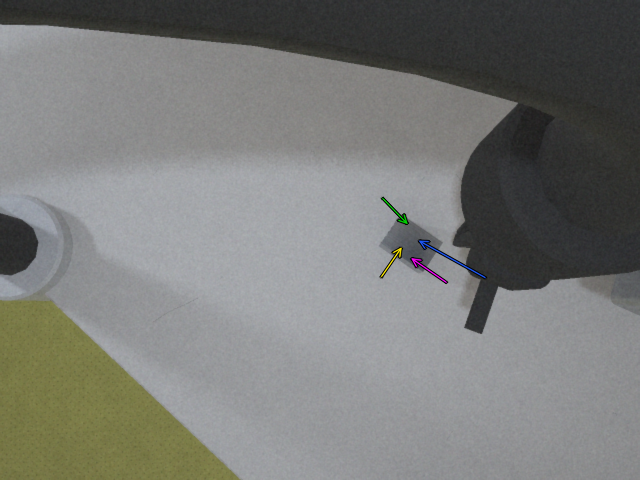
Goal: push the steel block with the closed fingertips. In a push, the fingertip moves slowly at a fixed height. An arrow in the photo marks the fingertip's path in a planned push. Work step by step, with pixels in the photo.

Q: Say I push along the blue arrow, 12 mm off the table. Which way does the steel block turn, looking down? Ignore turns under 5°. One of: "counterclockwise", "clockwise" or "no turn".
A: Center of mass: (409, 244)
Path: (485, 277) to (419, 241)
Looking along the push, its line passes 7 mm right of the center of mass.
Pushing on the right turns it counterclockwise.
Answer: counterclockwise
